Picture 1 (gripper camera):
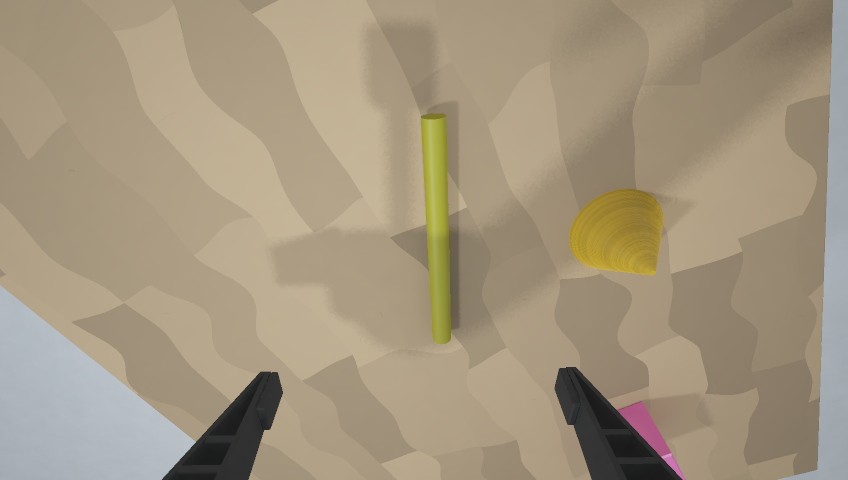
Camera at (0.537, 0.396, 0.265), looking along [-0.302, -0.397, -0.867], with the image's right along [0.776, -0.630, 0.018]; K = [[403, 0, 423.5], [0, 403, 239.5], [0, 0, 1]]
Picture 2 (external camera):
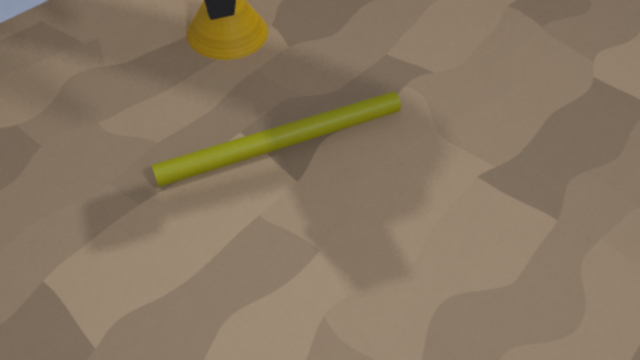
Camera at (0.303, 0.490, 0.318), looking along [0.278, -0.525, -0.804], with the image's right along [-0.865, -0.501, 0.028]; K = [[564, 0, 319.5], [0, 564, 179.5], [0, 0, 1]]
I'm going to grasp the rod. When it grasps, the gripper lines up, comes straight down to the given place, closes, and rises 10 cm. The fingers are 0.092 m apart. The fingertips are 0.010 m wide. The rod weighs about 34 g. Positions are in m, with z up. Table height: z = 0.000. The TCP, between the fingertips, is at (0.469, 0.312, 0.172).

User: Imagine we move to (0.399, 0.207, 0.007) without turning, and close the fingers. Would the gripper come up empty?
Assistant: No

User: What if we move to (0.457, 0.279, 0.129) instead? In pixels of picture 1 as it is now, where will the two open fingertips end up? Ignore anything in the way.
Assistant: (345, 356) and (542, 353)

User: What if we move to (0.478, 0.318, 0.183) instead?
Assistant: (275, 389) and (585, 384)

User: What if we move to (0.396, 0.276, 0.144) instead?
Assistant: (254, 441) and (444, 438)

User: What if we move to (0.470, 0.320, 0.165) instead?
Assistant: (269, 350) and (539, 347)

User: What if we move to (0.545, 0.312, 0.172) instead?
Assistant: (467, 257) and (796, 254)

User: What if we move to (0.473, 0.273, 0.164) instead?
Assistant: (372, 415) and (609, 411)

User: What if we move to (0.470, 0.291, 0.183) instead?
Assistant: (323, 440) and (601, 435)
